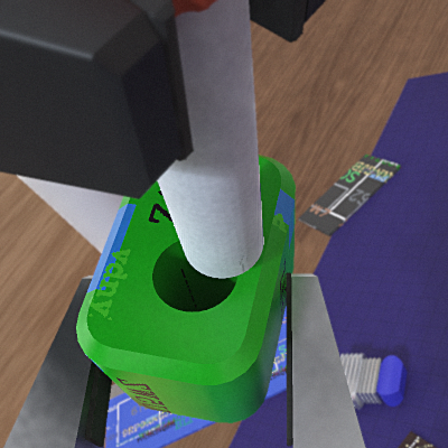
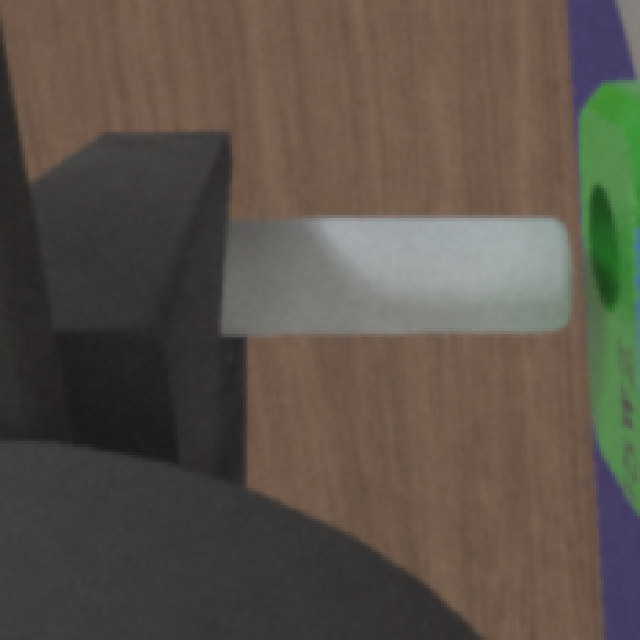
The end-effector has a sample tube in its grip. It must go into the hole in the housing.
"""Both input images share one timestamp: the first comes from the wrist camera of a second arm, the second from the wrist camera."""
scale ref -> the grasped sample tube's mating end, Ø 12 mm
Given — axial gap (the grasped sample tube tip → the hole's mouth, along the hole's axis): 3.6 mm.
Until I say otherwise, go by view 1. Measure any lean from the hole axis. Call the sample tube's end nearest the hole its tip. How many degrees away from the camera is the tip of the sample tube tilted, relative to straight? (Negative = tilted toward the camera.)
4°

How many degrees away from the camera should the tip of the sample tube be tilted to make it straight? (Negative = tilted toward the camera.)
-4°

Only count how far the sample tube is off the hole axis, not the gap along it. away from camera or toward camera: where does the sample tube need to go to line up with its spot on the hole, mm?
toward camera, 1.4 mm

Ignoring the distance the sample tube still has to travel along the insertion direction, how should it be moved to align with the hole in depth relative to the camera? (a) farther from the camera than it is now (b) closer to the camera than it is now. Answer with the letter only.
b

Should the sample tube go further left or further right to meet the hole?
left

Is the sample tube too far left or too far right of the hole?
right
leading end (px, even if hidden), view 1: (224, 244)
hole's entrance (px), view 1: (195, 273)
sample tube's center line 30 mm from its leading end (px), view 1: (192, 96)
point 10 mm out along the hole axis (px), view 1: (183, 237)
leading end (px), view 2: (562, 273)
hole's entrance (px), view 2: (603, 247)
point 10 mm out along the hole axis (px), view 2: (508, 254)
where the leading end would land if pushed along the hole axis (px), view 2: (595, 271)
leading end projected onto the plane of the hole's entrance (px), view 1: (226, 257)
